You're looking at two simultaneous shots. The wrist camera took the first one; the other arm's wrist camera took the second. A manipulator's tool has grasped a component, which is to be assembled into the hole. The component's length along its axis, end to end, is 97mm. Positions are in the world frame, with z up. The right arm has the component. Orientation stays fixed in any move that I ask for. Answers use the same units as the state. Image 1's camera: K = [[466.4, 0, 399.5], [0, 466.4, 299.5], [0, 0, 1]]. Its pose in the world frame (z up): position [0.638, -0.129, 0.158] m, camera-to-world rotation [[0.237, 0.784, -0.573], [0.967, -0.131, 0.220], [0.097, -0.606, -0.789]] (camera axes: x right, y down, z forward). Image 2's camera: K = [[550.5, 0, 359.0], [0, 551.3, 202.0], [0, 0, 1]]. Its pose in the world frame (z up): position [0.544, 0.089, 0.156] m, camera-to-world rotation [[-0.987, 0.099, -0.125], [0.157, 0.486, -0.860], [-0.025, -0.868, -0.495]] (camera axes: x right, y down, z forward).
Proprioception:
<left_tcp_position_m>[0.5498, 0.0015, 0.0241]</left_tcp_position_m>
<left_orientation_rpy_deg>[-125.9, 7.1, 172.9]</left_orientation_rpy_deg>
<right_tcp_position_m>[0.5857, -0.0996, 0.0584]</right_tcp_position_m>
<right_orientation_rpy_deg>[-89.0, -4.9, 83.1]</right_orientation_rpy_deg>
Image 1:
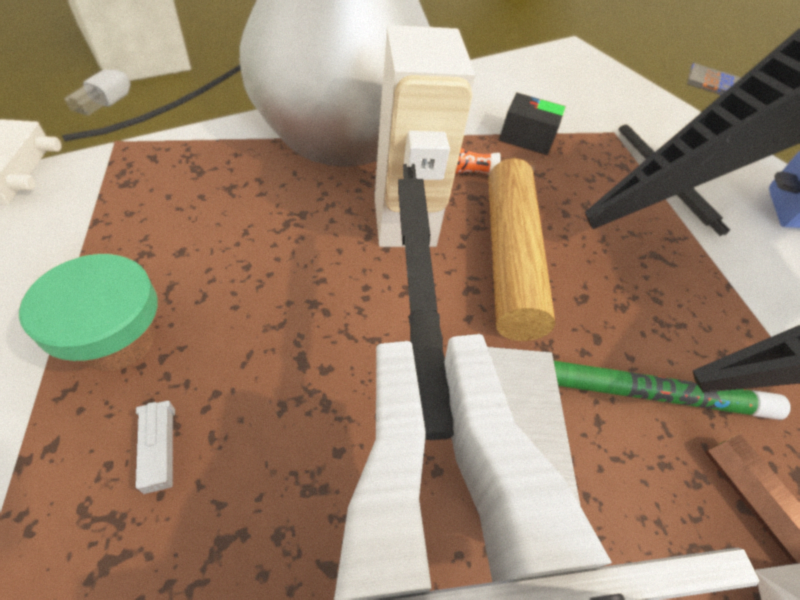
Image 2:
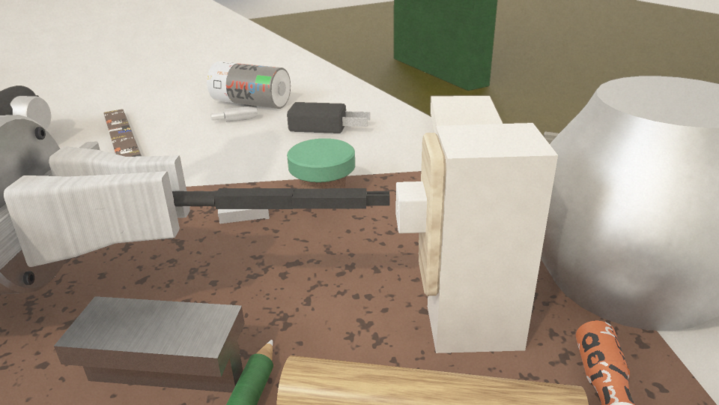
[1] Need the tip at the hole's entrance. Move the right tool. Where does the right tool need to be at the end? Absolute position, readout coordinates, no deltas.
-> [0.5844, -0.0923, 0.0585]
